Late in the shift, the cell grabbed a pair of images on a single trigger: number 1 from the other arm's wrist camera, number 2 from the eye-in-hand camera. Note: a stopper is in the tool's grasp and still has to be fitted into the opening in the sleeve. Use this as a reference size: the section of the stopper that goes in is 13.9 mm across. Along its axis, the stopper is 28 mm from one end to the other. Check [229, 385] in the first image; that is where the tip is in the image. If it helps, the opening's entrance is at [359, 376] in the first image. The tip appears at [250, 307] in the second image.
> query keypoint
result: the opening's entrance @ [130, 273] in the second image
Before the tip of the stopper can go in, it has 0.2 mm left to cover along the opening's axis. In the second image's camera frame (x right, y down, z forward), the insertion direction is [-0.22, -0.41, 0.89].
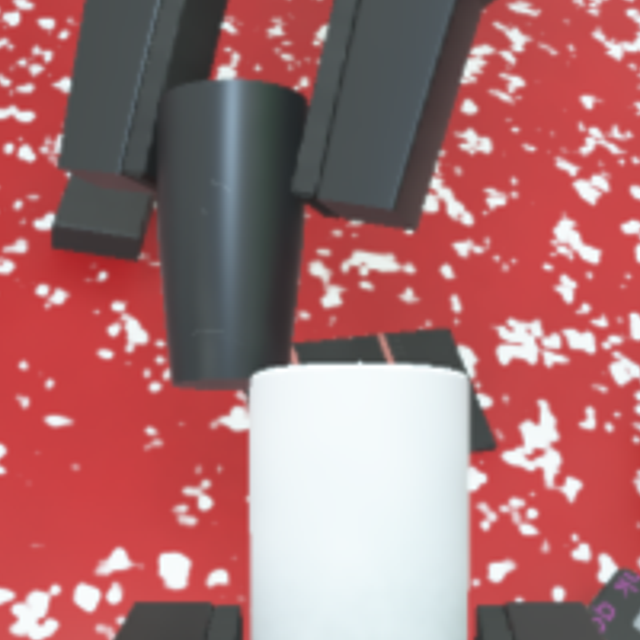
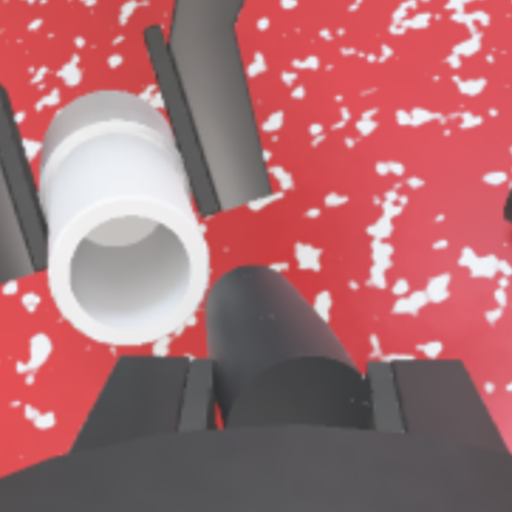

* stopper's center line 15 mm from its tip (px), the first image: [231, 229]
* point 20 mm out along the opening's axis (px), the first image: [359, 152]
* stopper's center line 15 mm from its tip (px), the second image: [276, 365]
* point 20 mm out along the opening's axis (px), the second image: [145, 351]
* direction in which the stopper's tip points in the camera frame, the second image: [-0.22, -0.41, 0.89]
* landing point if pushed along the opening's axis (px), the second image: [250, 307]
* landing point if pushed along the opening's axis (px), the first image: [229, 386]

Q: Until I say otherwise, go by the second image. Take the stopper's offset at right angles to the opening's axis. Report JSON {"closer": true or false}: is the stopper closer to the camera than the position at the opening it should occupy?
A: {"closer": false}

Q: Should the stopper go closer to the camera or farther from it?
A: Closer

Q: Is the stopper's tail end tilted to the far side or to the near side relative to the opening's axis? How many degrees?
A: 0 deg

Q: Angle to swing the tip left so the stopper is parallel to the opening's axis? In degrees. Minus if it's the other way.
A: 0
